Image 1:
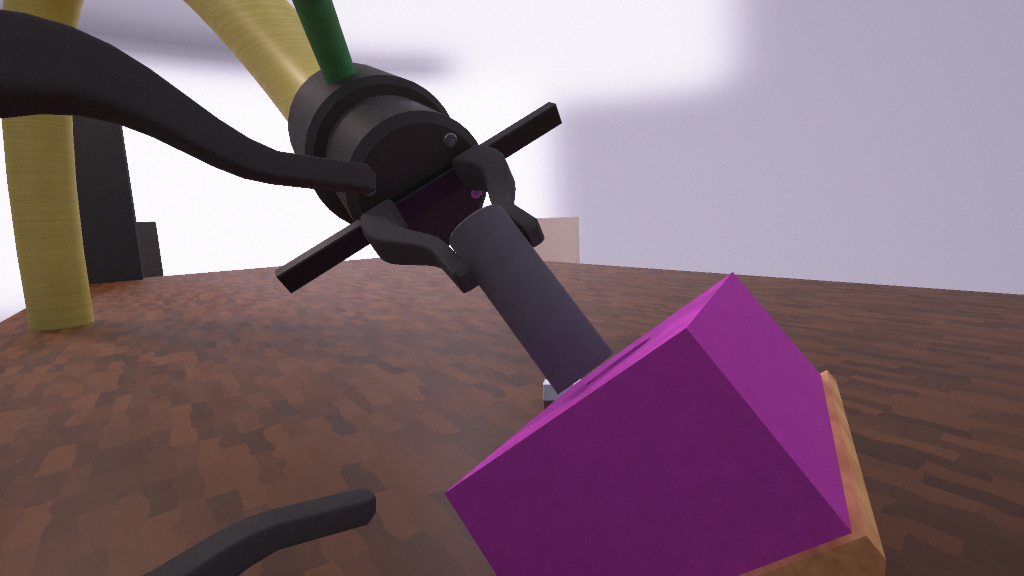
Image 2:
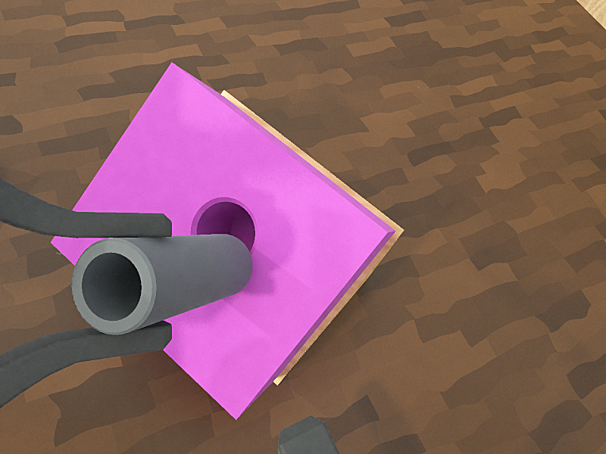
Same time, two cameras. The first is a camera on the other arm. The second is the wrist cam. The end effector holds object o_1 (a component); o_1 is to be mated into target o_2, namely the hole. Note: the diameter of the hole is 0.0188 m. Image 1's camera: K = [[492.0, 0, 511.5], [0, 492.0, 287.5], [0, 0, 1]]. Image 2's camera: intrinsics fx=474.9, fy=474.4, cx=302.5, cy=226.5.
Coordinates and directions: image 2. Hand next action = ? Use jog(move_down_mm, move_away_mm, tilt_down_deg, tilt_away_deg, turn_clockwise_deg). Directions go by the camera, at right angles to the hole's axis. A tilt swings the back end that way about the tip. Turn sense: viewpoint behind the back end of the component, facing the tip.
jog(-9.2, -0.1, 0, 0, 0)
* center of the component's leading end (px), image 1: (585, 373)
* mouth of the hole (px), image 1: (618, 361)
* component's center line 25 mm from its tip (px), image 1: (528, 297)
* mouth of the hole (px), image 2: (223, 233)
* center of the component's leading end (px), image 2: (223, 265)
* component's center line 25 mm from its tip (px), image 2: (179, 273)
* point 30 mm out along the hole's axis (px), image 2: (171, 234)
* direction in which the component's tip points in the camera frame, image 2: [0.24, 0.00, 0.97]
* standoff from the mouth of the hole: 3 mm
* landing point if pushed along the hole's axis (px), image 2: (226, 264)
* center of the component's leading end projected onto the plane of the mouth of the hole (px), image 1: (591, 381)
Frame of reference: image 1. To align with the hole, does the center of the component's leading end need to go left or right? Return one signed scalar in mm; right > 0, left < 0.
9
